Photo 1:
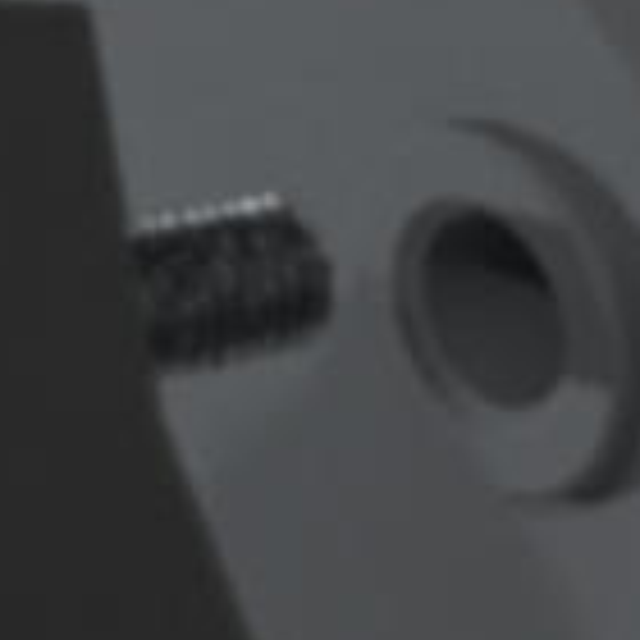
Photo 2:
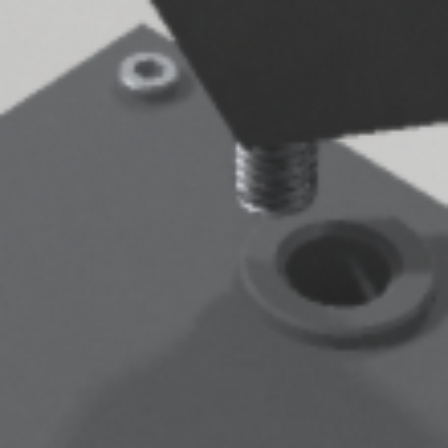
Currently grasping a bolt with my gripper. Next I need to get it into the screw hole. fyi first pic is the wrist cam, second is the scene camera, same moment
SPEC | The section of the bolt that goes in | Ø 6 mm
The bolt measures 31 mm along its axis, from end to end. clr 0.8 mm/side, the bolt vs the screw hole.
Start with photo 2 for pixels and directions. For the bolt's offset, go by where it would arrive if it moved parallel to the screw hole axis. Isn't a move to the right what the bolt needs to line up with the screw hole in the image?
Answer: Yes
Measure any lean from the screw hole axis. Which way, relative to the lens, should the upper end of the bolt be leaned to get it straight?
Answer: Toward the lens
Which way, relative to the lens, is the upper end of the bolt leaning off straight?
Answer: Away from the lens
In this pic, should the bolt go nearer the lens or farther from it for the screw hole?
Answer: Nearer
